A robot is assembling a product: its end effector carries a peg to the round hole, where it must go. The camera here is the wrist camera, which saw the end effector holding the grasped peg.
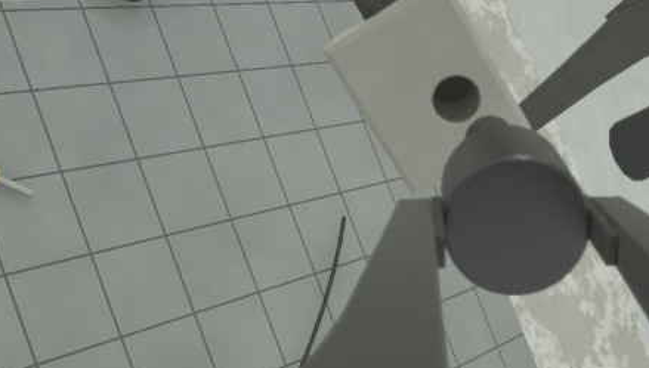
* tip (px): (489, 140)
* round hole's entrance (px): (456, 99)
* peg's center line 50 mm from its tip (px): (511, 209)
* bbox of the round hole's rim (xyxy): [432, 76, 479, 123]
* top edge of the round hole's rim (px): (456, 75)
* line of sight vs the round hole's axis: 9 deg
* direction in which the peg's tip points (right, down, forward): [0.02, -0.29, 0.96]

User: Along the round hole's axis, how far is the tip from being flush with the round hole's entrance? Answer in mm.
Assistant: Unclear from nearly end-on: roughly 16 to 37 mm. A look from the side would settle it.
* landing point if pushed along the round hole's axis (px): (481, 121)

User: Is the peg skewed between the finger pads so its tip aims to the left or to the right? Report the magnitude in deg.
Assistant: right, 1 deg

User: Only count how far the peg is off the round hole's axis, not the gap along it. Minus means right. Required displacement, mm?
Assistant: 6 mm

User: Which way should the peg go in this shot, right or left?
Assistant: It should go left.

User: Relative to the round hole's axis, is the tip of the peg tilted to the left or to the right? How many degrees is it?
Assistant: right, 1 deg

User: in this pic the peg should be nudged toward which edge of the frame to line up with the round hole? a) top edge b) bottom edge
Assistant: a

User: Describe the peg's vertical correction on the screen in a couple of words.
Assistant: Move it up

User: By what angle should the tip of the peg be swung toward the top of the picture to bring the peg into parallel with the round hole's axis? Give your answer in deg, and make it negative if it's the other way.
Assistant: 0
